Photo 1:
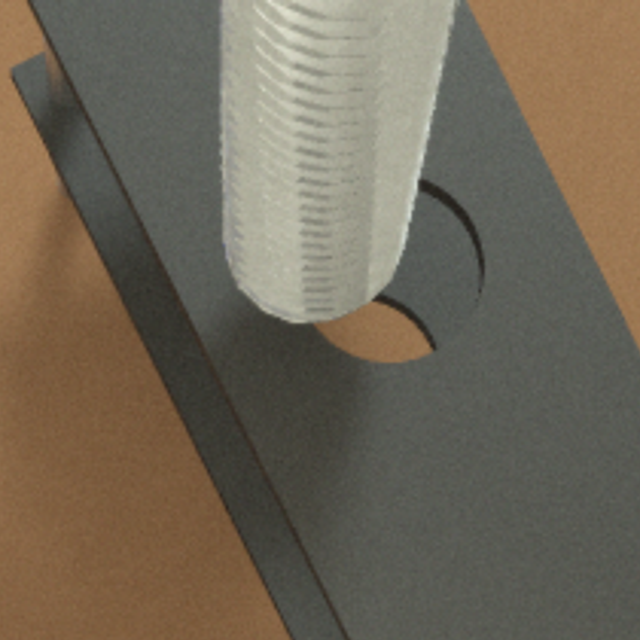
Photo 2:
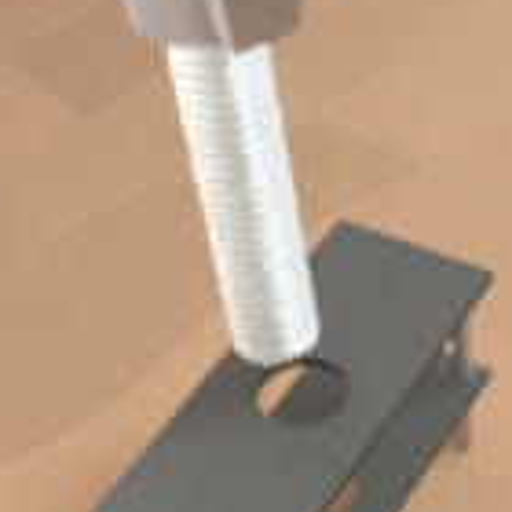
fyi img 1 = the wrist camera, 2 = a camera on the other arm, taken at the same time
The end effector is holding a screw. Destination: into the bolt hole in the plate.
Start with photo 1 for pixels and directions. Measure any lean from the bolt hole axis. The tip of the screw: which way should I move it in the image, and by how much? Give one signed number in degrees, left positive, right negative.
2°

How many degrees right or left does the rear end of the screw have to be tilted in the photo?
2° right.

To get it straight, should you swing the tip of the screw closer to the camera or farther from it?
closer

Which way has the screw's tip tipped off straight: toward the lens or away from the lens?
Away from the lens, by 3°.

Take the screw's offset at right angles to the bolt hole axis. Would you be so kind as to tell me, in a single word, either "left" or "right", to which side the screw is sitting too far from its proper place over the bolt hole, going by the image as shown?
left

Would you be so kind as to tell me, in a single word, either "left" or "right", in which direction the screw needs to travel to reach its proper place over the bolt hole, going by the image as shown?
right

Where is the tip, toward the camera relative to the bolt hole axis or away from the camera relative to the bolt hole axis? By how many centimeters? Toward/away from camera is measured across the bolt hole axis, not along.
Toward, 0.27 cm

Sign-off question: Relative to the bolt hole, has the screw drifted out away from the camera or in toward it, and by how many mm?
In toward the camera, 2.7 mm
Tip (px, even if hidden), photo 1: (312, 233)
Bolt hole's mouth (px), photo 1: (389, 267)
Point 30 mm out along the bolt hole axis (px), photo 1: (424, 148)
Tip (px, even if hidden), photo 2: (276, 335)
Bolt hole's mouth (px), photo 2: (303, 391)
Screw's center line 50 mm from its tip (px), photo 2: (241, 165)
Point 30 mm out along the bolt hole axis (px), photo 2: (293, 297)
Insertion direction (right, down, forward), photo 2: [0.04, 0.70, 0.71]
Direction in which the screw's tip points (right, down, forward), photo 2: [0.10, 0.70, 0.71]
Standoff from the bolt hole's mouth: 1.05 cm
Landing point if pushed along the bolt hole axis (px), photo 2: (279, 367)
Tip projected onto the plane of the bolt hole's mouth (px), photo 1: (305, 271)

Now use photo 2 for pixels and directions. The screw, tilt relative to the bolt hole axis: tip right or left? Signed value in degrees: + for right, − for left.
3

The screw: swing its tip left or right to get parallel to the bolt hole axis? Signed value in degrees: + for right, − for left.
-3
